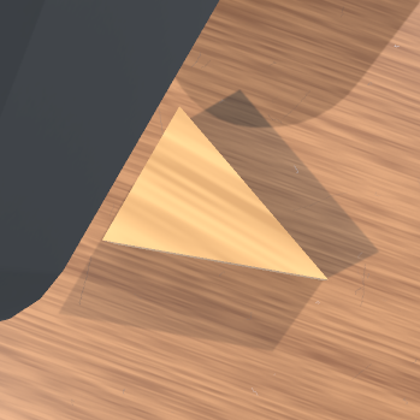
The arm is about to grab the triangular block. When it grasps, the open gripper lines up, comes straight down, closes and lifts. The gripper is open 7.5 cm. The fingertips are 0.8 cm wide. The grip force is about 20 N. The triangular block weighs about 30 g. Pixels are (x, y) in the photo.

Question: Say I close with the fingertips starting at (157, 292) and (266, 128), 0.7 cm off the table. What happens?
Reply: It's held firmly, and lifts cleanly.
